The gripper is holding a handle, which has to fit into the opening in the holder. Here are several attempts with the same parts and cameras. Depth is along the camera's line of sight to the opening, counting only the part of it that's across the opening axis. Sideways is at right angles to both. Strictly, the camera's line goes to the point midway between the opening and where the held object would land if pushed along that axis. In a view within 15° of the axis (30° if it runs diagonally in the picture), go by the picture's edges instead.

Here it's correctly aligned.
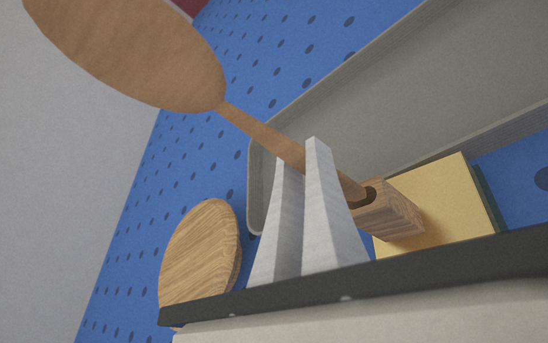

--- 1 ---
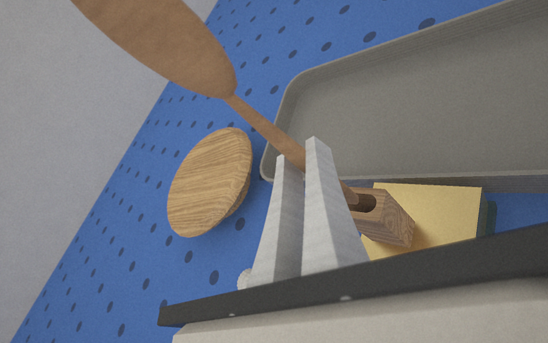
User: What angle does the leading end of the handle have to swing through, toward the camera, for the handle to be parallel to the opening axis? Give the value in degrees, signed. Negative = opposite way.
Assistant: 0
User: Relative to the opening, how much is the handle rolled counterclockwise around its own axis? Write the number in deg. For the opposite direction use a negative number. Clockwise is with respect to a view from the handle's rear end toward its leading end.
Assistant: 0
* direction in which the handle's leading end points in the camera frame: [0.61, 0.44, 0.66]

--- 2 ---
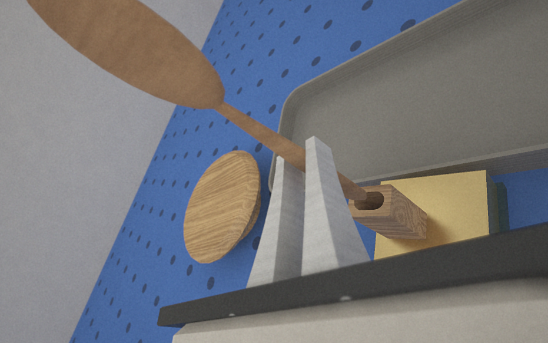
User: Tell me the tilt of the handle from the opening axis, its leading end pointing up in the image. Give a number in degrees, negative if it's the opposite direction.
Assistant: 0
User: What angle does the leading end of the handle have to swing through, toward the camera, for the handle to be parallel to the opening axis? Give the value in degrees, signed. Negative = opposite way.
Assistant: 0
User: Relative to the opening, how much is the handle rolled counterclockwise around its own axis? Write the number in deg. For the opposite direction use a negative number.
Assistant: 0
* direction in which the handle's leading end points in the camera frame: [0.69, 0.39, 0.61]

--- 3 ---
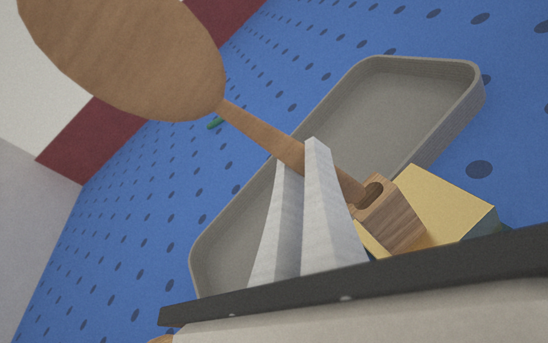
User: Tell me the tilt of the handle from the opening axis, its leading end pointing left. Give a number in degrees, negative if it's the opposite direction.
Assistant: -10
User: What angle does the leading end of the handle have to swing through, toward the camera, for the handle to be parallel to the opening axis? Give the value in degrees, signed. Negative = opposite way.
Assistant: 5
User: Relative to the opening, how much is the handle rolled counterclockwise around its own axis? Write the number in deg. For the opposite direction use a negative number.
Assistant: -9
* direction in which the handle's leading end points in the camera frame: [0.69, 0.39, 0.61]

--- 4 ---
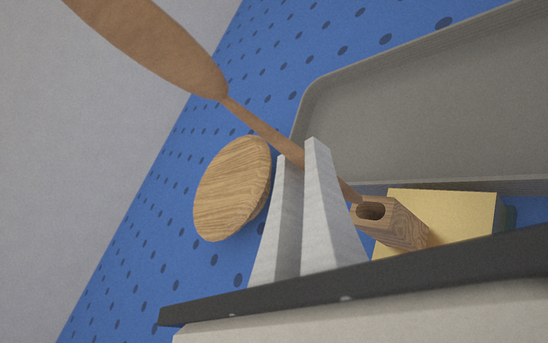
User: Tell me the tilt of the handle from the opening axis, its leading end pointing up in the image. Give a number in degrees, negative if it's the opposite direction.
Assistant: -1
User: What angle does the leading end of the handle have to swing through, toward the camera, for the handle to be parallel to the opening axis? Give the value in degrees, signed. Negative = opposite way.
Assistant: 1
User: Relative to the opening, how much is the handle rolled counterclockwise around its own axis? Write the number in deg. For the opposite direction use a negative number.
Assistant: -5
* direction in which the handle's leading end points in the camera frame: [0.66, 0.43, 0.62]
